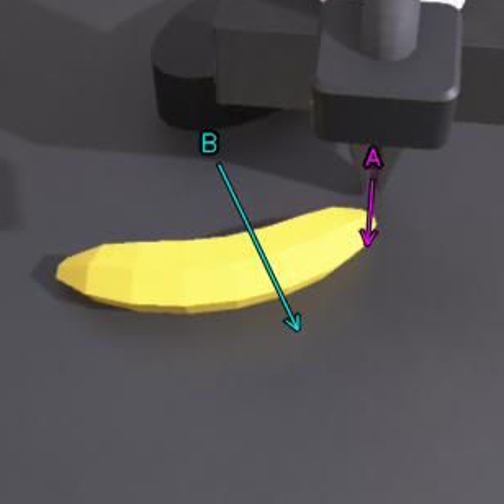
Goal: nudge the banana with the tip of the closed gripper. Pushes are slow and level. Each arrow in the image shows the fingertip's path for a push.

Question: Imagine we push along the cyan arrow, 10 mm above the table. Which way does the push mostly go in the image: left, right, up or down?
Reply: down

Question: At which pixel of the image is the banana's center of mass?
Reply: (228, 264)

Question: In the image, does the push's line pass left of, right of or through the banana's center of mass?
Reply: Right of it

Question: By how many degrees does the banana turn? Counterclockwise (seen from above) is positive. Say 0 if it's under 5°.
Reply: -52
